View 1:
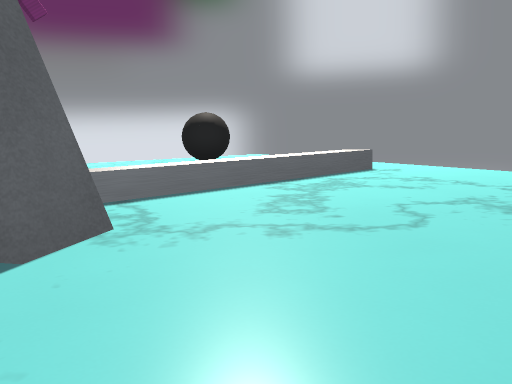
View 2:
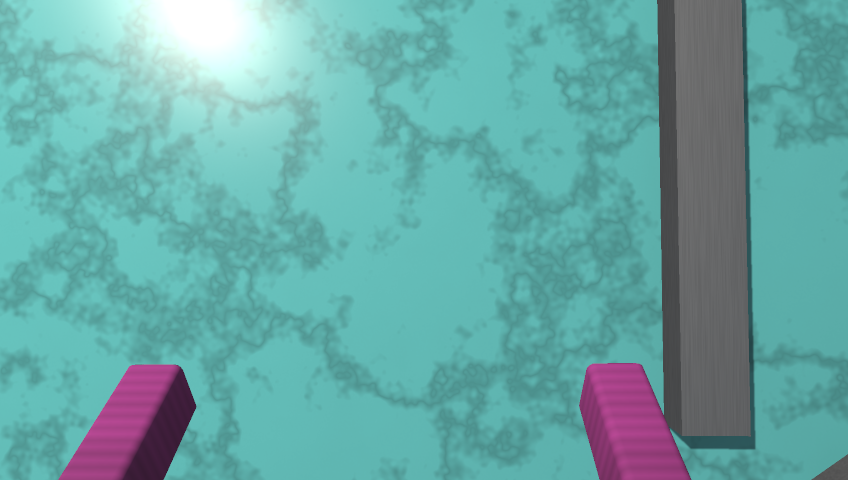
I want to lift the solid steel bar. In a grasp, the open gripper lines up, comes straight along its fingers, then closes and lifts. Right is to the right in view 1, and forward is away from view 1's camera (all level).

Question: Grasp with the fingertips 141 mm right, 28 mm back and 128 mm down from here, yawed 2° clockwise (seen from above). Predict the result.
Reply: It's held firmly, and lifts cleanly.
